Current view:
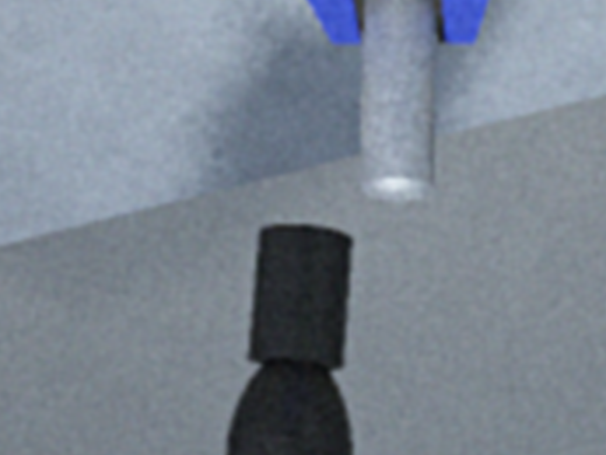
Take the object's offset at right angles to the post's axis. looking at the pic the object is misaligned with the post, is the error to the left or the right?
to the left

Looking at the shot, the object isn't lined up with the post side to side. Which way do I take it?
Right

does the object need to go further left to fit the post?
no

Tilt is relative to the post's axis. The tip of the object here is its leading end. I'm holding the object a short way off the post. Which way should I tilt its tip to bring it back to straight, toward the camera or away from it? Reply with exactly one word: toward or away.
toward

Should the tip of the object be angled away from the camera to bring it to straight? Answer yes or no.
no

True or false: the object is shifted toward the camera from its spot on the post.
False

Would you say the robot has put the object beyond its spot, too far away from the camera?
Yes

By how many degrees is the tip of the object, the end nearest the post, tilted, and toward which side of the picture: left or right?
3° to the right

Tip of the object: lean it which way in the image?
Left
